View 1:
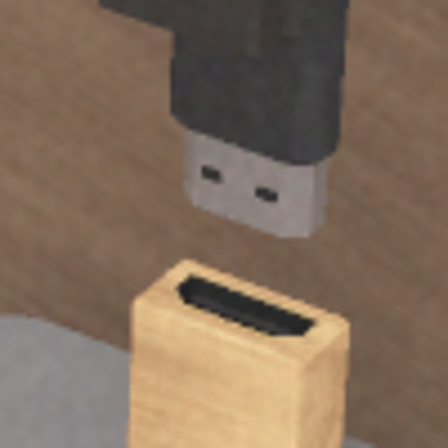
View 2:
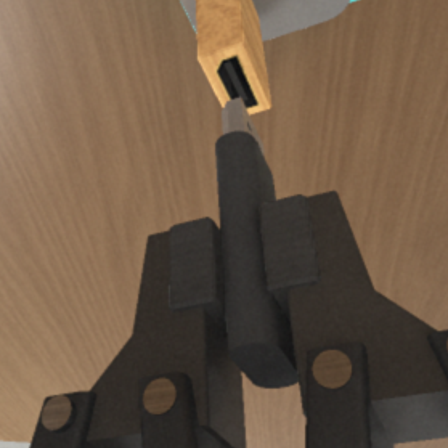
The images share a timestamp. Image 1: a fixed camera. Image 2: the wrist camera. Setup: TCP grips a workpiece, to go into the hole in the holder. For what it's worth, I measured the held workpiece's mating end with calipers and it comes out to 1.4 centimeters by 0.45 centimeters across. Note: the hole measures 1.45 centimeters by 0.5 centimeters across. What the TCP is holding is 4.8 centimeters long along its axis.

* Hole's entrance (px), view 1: (241, 309)
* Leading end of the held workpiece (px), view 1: (249, 213)
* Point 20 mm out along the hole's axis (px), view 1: (251, 129)
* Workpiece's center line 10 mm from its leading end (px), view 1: (254, 121)
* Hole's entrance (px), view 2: (236, 84)
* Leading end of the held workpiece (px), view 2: (241, 124)
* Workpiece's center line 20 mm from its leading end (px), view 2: (249, 209)
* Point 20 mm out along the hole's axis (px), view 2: (243, 159)
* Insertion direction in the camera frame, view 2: [0.00, -0.76, 0.65]
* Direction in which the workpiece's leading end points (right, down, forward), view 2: [-0.01, -0.76, 0.65]
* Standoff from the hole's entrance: 10.9 mm
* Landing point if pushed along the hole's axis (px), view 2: (237, 85)
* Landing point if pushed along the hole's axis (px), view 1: (243, 309)
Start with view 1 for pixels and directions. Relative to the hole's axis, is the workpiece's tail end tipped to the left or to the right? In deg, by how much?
0.1° right
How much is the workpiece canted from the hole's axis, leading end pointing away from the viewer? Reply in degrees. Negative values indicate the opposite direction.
-0.1
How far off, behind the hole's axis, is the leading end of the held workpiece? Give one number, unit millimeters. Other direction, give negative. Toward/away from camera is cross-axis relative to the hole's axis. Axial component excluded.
0.0
